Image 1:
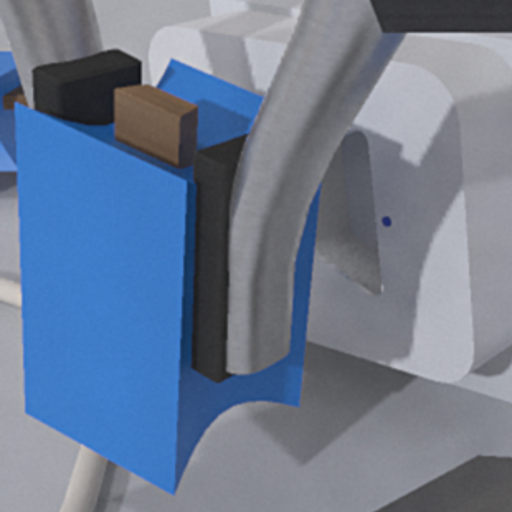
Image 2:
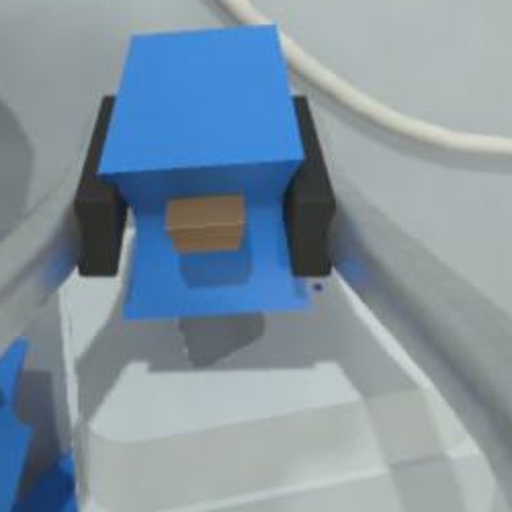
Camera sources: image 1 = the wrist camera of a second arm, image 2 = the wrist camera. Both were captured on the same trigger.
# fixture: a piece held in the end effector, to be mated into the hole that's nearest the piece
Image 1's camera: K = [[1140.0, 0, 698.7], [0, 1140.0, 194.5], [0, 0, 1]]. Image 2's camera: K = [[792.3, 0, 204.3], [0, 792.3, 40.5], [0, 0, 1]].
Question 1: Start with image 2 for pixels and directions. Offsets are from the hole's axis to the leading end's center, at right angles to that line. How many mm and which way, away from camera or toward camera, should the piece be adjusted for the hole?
2.8 mm away from the camera.
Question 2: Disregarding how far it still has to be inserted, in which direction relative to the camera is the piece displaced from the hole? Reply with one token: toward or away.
toward
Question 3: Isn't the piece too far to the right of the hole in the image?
Yes
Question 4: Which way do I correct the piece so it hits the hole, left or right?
left
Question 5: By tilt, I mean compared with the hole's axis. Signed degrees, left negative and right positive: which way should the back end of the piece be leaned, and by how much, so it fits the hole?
+5°
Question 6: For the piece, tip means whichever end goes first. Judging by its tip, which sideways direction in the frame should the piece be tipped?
Left
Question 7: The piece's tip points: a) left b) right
b
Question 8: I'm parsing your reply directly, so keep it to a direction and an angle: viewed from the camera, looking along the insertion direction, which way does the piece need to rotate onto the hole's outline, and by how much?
counterclockwise 14°
